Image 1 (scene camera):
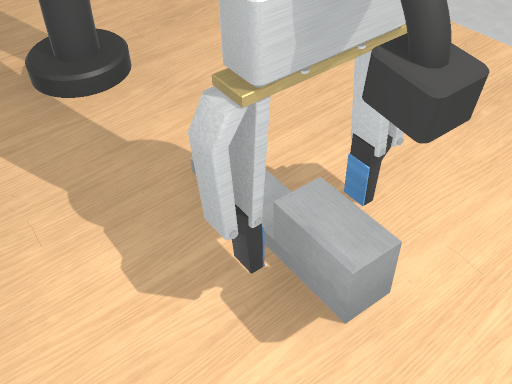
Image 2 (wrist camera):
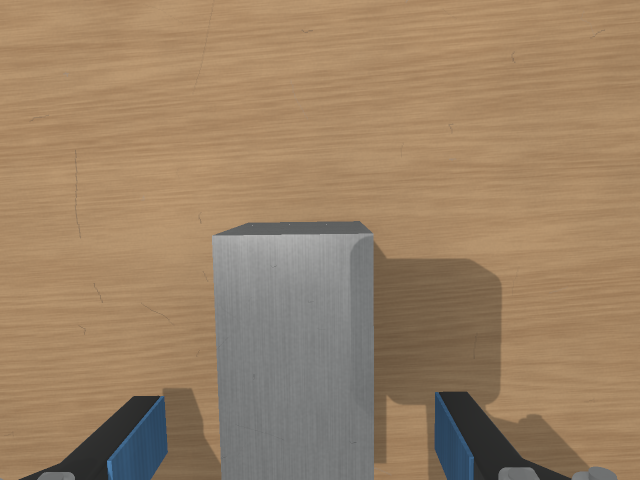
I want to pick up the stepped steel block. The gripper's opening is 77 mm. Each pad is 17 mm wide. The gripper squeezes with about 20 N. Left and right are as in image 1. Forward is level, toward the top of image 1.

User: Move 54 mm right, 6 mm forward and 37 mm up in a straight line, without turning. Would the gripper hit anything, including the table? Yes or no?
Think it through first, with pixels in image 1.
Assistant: Path of the gripper's tip: (306, 226) to (404, 171)
Height above the table: 19 mm to 56 mm
After 28 mm, a finger hits the stepped steel block at (307, 231).
Answer: Yes
